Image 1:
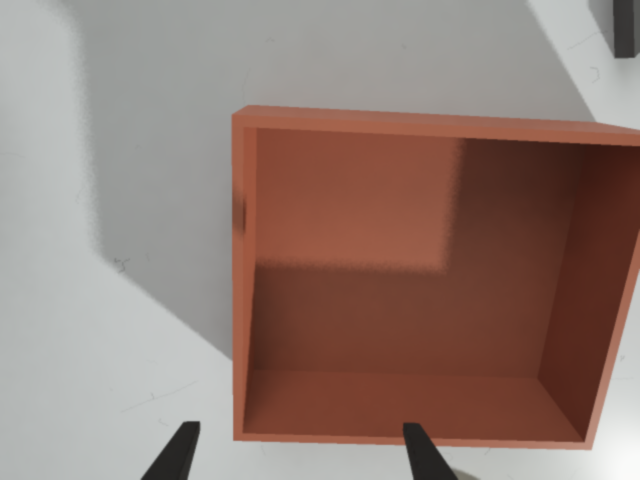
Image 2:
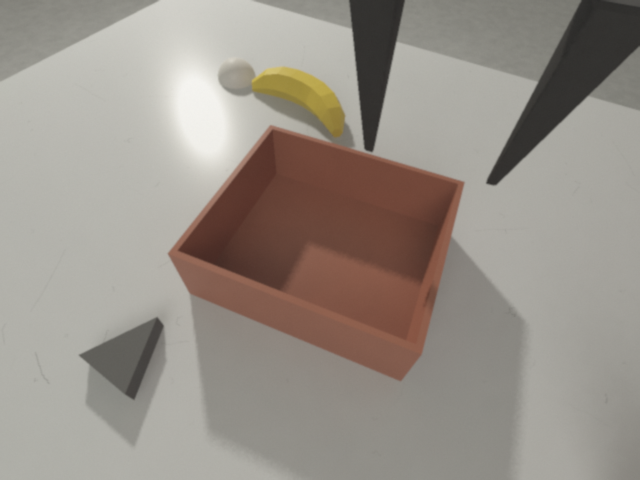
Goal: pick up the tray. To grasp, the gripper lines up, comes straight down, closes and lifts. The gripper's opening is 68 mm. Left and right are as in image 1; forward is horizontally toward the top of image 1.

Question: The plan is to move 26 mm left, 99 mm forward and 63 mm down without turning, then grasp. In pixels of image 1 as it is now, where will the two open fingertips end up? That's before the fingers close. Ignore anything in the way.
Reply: (146, 105) and (321, 110)

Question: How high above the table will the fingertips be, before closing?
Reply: 23 mm

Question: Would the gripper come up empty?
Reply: Yes.

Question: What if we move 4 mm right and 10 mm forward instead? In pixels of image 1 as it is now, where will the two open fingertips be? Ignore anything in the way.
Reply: (211, 398) and (417, 400)

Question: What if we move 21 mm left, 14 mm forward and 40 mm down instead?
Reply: (163, 330) and (334, 332)

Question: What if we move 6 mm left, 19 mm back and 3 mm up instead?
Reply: (184, 477) and (383, 478)

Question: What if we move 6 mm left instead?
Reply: (183, 425) and (386, 426)

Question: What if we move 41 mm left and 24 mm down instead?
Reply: (104, 385) and (285, 387)

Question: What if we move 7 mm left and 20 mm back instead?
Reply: (184, 474) and (380, 474)

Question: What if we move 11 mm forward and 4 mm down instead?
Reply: (200, 390) and (402, 392)

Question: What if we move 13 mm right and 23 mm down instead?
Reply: (247, 385) and (427, 387)
